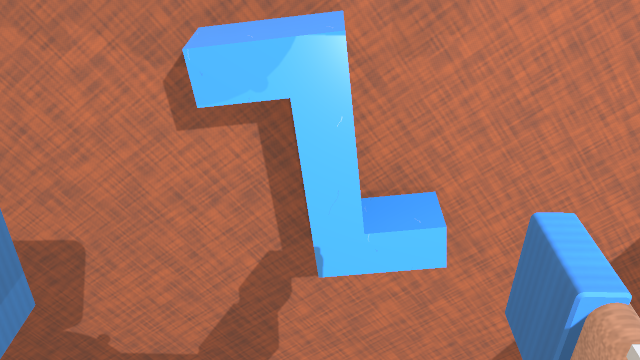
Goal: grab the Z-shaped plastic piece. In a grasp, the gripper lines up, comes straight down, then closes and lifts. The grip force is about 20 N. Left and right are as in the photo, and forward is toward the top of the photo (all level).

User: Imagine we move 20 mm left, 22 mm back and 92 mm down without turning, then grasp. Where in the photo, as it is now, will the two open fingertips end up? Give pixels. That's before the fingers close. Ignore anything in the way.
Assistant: (109, 139) and (370, 143)

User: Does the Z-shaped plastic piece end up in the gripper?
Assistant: Yes

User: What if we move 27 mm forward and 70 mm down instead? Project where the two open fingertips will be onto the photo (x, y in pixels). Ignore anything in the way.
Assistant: (116, 17) and (457, 22)

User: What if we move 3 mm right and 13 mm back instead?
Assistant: (53, 307) and (517, 316)

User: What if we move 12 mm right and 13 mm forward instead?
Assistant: (64, 200) and (597, 209)
